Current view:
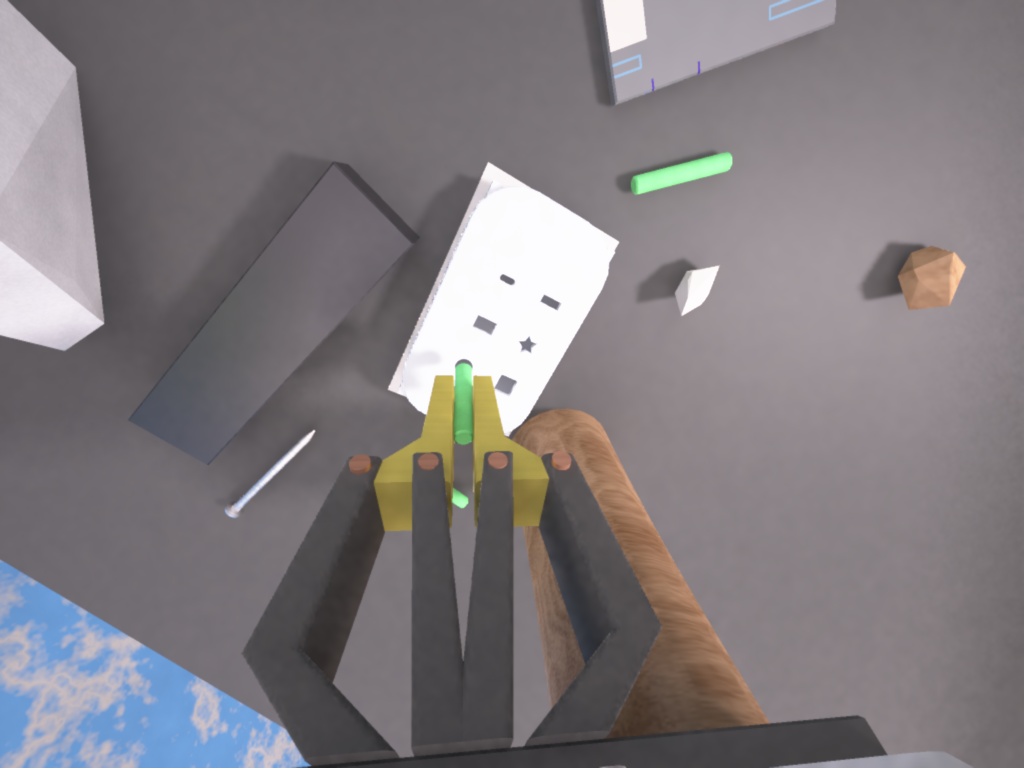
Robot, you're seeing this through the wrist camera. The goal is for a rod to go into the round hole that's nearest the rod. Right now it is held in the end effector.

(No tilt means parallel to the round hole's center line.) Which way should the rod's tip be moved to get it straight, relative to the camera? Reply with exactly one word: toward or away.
away
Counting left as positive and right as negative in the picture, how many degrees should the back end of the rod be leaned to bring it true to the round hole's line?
-3°
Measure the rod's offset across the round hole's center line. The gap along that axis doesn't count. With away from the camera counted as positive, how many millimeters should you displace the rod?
3 mm
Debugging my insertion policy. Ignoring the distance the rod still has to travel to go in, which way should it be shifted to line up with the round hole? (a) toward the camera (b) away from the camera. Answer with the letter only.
b
